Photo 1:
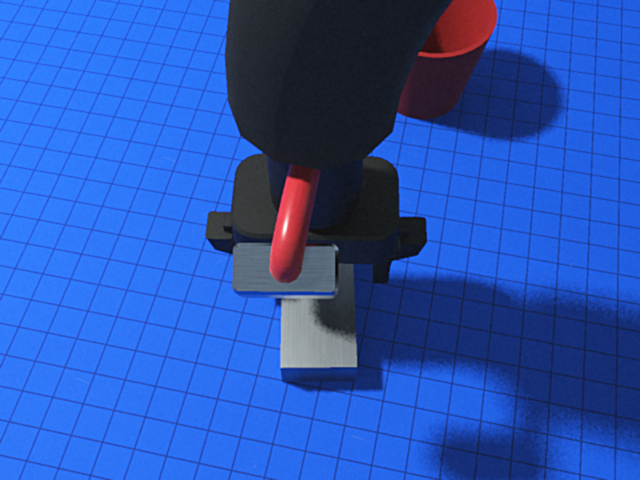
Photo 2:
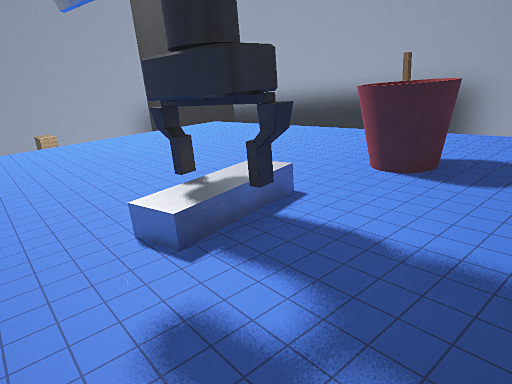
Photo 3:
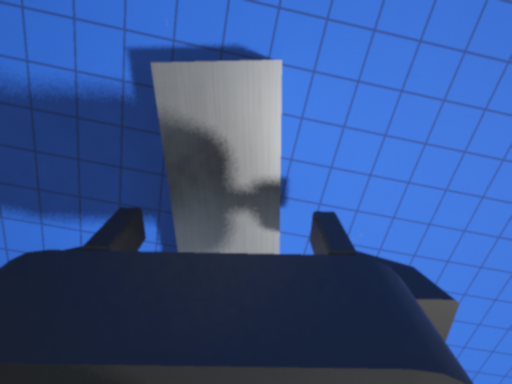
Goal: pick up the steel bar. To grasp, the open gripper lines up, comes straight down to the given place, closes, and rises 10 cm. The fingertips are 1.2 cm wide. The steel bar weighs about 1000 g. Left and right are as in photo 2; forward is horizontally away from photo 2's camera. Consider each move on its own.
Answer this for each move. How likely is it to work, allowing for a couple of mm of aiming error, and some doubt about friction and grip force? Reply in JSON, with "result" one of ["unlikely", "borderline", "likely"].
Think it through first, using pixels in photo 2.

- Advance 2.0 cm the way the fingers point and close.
Open fingertips: (192, 196) and (258, 211)
Their height above the table: 0.5 cm
Way in: clear.
The fingers overlap it by 1.8 cm from their tips.
Width at the pads: 4.4 cm
Once gripped, the pads press on it head-on.
Weight: about 1000 g
Center of mass: (222, 195), 0.1 cm horizontally from the middle of where it's gripped
The pads can hold that.
Answer: {"result": "likely"}

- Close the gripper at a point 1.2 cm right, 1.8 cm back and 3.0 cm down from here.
Open fingertips: (206, 215) and (279, 234)
Their height above the table: -0.4 cm
Way in: a finger hits the steel bar at (207, 178).
Answer: {"result": "unlikely"}

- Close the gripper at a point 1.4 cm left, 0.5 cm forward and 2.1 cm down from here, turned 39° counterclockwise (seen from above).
Open fingertips: (160, 207) and (250, 200)
Their height above the table: 0.4 cm
Way in: a finger hits the steel bar at (248, 179).
Answer: {"result": "unlikely"}

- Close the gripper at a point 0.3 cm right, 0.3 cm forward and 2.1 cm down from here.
Open fingertips: (197, 196) and (262, 210)
Their height above the table: 0.5 cm
Way in: clear.
The fingers overlap it by 1.9 cm from their tips.
Width at the pads: 4.4 cm
Once gripped, the pads press on it head-on.
Weight: about 1000 g
Center of mass: (222, 195), 0.4 cm horizontally from the middle of where it's gripped
The pads can hold that.
Answer: {"result": "likely"}

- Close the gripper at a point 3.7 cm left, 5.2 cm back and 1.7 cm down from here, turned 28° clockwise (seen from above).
Open fingertips: (148, 215) and (161, 256)
Their height above the table: 0.8 cm
Way in: clear.
The fingers overlap it by 1.5 cm from their tips.
They meet a corner or a slope.
That's too steep for friction to hold.
Answer: {"result": "unlikely"}

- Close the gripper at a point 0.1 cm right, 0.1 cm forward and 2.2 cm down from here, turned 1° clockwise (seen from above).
Open fingertips: (195, 198) and (259, 214)
Their height above the table: 0.3 cm
Way in: clear.
The fingers overlap it by 2.1 cm from their tips.
Width at the pads: 4.5 cm
Once gripped, the pads press on it head-on.
Weight: about 1000 g
Center of mass: (222, 195), 0.2 cm horizontally from the middle of where it's gripped
The pads can hold that.
Answer: {"result": "likely"}

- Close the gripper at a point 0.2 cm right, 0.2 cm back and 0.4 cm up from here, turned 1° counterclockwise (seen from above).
Open fingertips: (189, 168) and (259, 176)
Their height above the table: 3.0 cm
Way in: clear.
Between the pads: nothing. They close 0.6 cm short of it.
Answer: {"result": "unlikely"}
